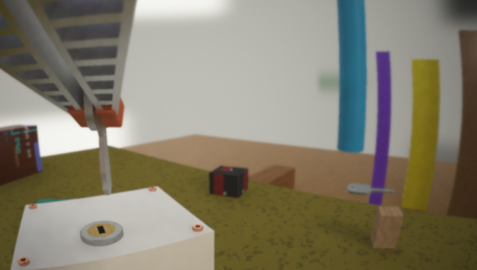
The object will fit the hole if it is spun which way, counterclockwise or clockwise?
counterclockwise
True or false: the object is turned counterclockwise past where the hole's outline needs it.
False
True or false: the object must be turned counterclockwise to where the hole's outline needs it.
True
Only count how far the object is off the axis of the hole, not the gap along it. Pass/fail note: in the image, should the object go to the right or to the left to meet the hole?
To the left
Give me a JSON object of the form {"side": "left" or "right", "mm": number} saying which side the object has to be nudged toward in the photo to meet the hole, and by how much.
{"side": "left", "mm": 5}
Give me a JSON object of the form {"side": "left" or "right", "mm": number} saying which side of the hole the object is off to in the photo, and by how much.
{"side": "right", "mm": 5}
